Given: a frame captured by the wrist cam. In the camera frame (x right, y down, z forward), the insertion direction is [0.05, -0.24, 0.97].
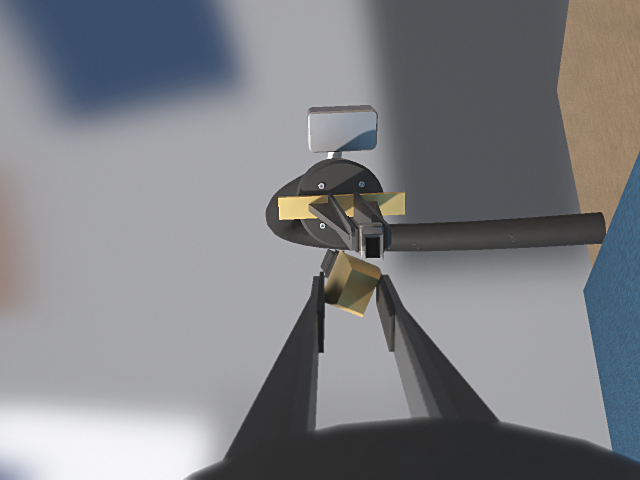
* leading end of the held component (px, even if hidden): (329, 259)
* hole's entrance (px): (372, 247)
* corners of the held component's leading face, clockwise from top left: (327, 249), (338, 253), (331, 270), (320, 266)
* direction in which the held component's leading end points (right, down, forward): [-0.12, -0.13, 0.98]

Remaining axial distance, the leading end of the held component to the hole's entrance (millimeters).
Unclear when looking along the axis: about 4 to 29 mm. A look from the side would help.
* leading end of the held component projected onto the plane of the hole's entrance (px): (330, 255)

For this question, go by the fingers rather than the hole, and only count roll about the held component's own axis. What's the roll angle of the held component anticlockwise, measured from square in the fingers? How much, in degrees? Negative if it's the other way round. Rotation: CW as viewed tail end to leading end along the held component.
-24.6

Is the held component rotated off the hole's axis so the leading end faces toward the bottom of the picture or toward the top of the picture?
down

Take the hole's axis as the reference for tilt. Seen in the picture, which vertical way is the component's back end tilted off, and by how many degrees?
Up, 6.5°

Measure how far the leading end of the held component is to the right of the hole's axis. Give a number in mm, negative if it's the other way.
-22.7

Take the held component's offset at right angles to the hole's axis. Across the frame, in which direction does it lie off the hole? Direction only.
left

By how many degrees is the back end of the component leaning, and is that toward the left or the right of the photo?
9.8°, toward the right.

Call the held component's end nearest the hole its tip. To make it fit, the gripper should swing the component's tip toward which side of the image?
Right

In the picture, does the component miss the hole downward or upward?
It misses downward in the picture.

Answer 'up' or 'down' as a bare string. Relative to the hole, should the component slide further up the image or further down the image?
up

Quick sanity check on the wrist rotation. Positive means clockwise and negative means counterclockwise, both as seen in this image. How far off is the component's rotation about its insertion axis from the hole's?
24.9°

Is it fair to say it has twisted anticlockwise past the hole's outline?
No
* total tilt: 11.8°
